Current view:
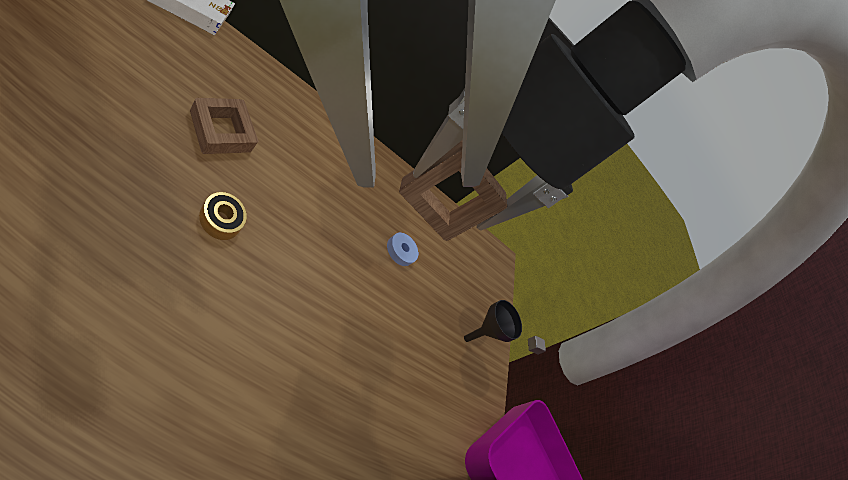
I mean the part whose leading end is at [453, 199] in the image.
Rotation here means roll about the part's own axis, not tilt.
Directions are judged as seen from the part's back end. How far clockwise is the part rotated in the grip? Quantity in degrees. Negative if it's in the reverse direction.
-9
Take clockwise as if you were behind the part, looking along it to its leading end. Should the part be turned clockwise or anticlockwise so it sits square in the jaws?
clockwise
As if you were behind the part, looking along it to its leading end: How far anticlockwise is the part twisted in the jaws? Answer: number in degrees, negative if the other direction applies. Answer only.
+9
